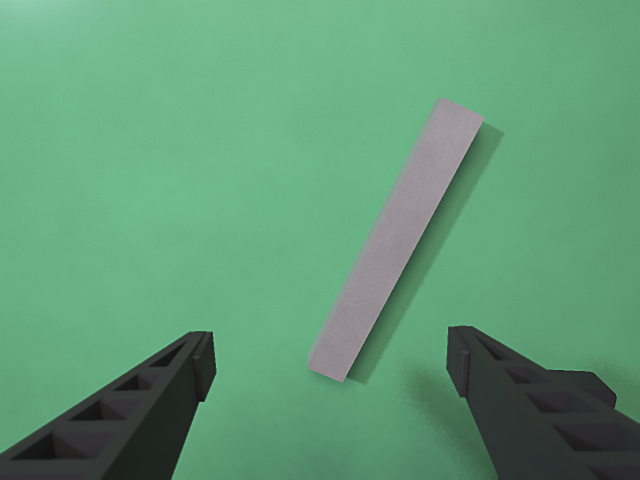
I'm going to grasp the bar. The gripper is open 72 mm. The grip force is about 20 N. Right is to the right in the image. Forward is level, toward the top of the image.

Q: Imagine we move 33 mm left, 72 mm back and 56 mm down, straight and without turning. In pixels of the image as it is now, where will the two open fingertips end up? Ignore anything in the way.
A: [180, 431] and [334, 428]

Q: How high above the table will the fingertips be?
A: 31 mm

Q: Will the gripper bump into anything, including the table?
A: No.

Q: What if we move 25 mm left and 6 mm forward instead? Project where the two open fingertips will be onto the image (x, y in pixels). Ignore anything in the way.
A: [132, 332] and [365, 328]

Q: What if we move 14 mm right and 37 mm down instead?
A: [271, 304] and [457, 300]

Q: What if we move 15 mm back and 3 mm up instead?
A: [215, 398] and [445, 394]

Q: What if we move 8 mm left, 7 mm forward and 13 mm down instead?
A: [199, 313] and [414, 308]
